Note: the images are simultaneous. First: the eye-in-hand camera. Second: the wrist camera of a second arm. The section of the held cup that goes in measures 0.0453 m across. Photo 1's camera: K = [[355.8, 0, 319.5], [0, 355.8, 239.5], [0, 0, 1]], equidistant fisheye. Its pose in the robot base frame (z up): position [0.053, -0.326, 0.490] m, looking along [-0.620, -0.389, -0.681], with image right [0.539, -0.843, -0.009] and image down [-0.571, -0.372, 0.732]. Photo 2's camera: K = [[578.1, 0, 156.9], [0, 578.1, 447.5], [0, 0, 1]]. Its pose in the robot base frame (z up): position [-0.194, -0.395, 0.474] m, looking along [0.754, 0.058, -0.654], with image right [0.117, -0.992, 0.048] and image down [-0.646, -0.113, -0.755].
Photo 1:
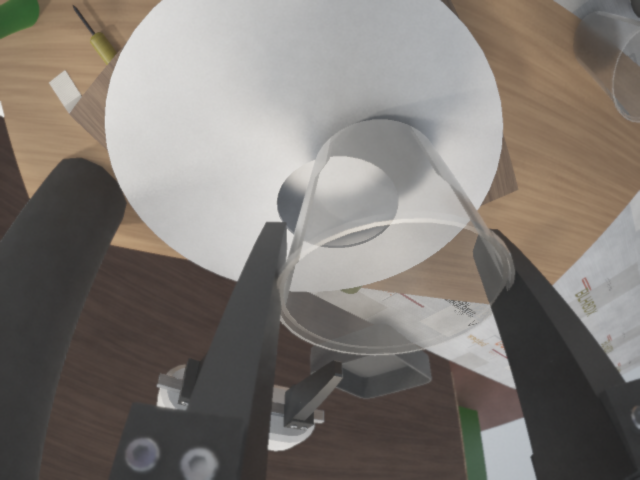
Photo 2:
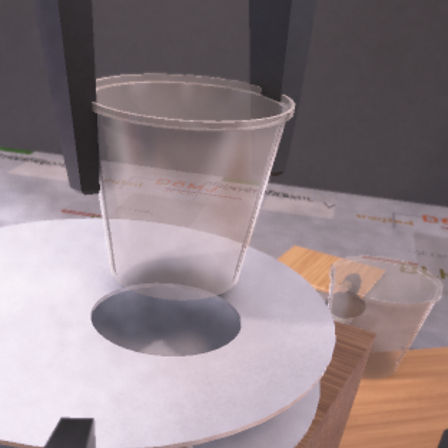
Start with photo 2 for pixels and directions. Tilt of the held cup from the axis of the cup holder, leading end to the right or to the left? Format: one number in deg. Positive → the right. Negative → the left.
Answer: 0
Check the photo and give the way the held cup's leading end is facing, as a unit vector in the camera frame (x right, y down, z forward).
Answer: [-0.05, 0.74, 0.67]
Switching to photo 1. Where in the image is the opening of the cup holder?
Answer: (337, 207)
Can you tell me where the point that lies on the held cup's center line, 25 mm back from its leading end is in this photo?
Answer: (385, 225)
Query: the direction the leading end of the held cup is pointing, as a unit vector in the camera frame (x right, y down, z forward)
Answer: [0.01, -0.74, 0.67]
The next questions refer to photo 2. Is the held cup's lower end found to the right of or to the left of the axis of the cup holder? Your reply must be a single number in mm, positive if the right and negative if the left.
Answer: 1.7
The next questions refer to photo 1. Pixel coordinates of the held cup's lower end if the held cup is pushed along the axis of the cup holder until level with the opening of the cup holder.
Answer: (375, 166)
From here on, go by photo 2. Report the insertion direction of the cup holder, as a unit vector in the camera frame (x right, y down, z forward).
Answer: [-0.05, 0.76, 0.65]
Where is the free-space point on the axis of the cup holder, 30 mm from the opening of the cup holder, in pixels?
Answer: (172, 223)
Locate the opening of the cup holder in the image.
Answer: (166, 316)
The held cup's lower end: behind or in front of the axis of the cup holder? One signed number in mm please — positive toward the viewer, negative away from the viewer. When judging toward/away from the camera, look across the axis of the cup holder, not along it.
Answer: -24.2
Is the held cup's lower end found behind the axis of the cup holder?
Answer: yes
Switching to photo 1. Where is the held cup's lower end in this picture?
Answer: (376, 175)
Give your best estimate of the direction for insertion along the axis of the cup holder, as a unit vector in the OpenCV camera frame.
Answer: [0.01, -0.73, 0.68]
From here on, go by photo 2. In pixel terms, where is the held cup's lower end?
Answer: (174, 269)
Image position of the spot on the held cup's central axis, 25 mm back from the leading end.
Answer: (179, 195)
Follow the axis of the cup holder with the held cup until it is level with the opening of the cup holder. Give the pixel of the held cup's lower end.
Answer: (173, 284)
